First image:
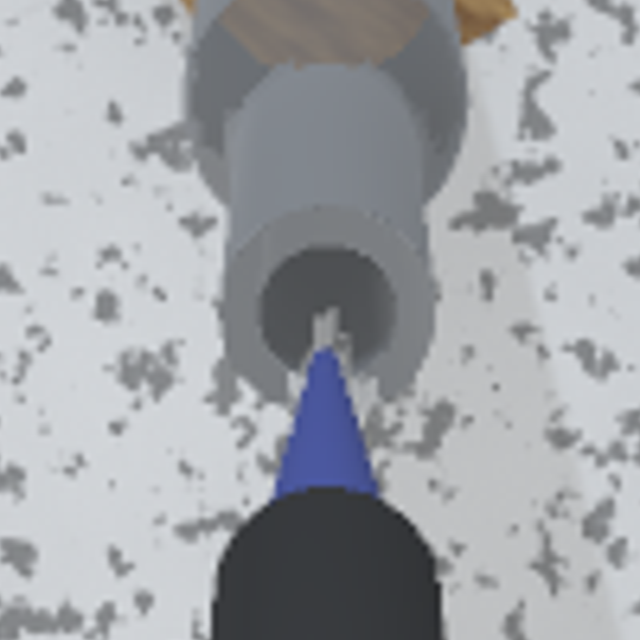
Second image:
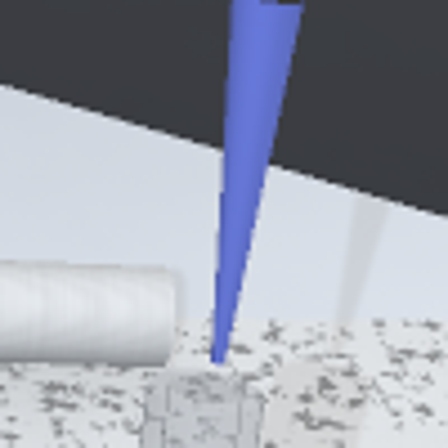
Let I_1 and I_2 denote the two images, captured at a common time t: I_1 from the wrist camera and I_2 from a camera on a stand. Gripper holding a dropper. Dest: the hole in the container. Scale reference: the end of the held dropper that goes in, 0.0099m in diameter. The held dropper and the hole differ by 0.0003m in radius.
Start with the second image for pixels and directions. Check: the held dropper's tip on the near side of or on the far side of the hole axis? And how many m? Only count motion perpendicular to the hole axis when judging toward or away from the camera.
Far side, 0.0024 m

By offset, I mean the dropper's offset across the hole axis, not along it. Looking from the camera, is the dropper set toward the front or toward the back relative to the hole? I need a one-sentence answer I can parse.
It is set toward the back.

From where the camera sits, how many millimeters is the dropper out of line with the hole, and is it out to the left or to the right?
1.1 mm, to the right

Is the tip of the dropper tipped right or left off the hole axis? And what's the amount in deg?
0°
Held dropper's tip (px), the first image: [325, 360]
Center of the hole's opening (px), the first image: [327, 313]
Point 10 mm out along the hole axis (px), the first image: [327, 349]
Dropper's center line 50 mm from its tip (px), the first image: [326, 574]
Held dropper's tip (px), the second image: [217, 362]
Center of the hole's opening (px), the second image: [206, 389]
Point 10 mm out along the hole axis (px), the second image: [215, 320]
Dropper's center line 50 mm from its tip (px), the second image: [265, 14]
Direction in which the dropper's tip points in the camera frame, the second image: [-0.12, 0.98, 0.17]
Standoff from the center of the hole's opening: 0.0034 m
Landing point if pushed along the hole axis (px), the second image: [214, 385]
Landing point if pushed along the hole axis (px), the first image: [324, 348]
